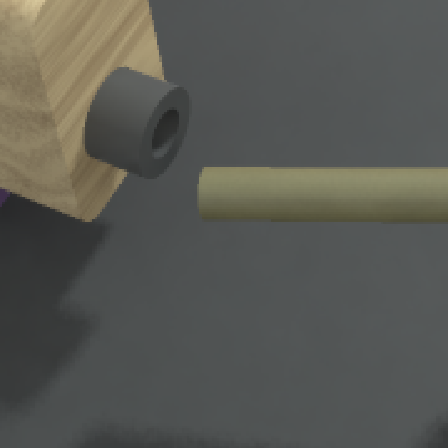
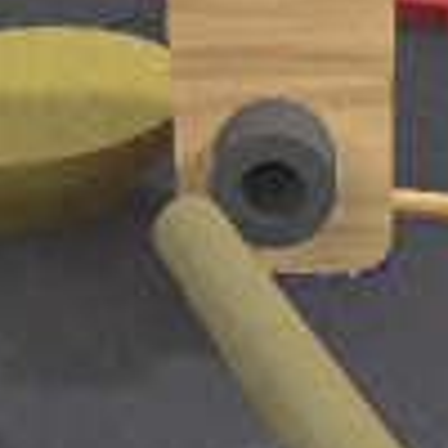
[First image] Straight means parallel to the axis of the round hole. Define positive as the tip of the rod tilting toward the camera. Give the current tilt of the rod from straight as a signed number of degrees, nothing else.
6
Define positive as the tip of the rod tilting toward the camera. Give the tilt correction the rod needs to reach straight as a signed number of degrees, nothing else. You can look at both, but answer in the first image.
-6
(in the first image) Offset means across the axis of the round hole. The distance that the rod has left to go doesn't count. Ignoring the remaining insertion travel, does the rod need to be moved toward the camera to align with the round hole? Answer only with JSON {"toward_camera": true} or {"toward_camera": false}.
{"toward_camera": false}
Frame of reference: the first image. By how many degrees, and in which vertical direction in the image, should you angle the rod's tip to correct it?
19° up
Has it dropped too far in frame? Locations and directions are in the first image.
Yes
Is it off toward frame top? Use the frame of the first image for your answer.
No
